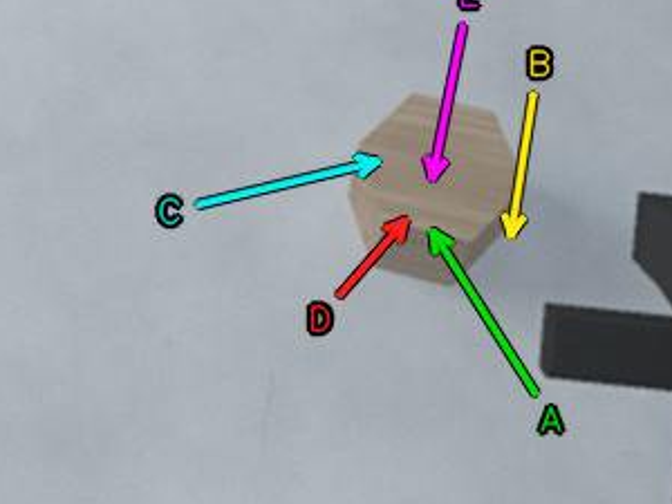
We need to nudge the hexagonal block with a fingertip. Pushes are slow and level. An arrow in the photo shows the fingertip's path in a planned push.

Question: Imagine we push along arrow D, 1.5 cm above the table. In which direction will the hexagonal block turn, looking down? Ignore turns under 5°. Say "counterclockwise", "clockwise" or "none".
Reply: none
